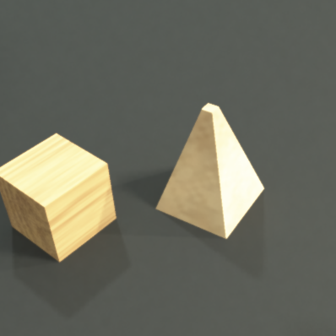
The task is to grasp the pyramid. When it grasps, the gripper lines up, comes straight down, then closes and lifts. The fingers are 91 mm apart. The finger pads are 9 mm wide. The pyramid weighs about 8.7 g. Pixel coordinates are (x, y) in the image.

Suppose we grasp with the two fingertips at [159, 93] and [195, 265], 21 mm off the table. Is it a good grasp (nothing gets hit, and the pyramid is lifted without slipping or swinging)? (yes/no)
no
